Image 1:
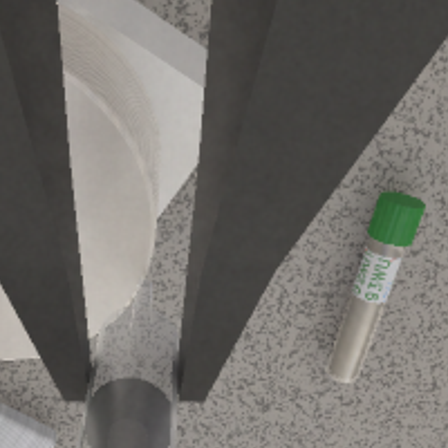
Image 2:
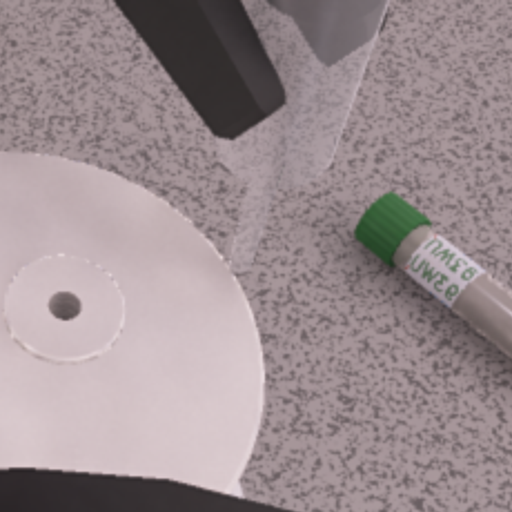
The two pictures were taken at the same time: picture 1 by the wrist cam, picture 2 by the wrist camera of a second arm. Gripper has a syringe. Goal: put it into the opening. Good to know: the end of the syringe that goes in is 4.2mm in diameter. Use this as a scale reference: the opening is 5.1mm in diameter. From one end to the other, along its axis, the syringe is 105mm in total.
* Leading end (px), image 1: [144, 285]
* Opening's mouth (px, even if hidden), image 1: [23, 226]
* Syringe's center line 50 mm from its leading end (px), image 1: [129, 425]
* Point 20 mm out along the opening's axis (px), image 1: [5, 280]
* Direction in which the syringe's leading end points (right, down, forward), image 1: [0.06, -0.58, 0.81]
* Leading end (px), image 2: [240, 264]
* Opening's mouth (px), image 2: [64, 305]
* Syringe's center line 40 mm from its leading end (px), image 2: [306, 32]
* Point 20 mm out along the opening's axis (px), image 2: [80, 220]
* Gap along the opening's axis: 0 mm
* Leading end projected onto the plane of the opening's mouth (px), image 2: [239, 266]
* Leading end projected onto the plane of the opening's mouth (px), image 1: [144, 284]
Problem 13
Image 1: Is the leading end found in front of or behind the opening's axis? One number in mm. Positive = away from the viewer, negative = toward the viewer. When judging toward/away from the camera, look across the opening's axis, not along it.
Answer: 7
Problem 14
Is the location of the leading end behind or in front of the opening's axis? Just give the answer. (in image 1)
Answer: Behind
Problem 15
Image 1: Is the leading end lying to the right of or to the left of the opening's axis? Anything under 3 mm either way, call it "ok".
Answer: Right
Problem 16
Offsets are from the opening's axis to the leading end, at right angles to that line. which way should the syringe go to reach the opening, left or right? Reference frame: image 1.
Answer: left
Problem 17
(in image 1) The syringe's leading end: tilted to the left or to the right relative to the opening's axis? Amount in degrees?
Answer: Right, 1.3°
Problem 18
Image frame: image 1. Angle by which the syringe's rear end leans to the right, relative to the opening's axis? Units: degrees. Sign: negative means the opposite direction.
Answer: -1.3
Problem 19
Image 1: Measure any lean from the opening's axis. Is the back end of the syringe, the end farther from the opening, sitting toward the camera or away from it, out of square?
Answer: Toward the camera
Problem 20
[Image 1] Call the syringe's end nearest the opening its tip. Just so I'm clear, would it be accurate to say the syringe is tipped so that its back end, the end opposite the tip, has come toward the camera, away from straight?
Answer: Yes
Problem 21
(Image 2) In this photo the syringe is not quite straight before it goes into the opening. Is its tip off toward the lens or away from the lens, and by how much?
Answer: Toward the lens, 3.4°
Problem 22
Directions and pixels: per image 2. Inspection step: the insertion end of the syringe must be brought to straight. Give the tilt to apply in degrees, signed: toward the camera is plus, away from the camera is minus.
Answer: -3.4°
